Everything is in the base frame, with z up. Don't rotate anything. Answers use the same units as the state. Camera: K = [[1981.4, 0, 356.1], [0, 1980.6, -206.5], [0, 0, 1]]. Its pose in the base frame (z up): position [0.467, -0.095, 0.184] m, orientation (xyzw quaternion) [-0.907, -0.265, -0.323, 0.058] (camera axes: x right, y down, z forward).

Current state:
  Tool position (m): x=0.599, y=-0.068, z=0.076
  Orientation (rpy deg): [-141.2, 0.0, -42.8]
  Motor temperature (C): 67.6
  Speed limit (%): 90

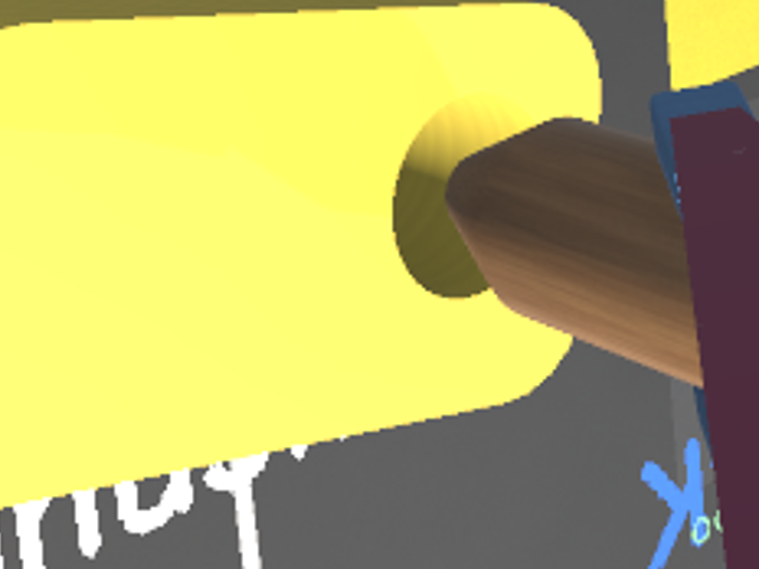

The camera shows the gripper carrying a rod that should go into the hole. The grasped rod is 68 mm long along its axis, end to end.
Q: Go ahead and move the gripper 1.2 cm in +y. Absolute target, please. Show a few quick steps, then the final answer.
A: Now at x=0.599, y=-0.068, z=0.076
Move by x=0.000, y=0.012, z=0.000
x: 0.599 + 0.000 = 0.599
y: -0.068 + 0.012 = -0.056
z: 0.076 + 0.000 = 0.076
Answer: x=0.599, y=-0.056, z=0.076

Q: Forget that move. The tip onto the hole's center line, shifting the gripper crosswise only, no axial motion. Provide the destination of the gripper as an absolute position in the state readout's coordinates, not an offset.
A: x=0.599, y=-0.068, z=0.076

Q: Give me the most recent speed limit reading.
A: 90%
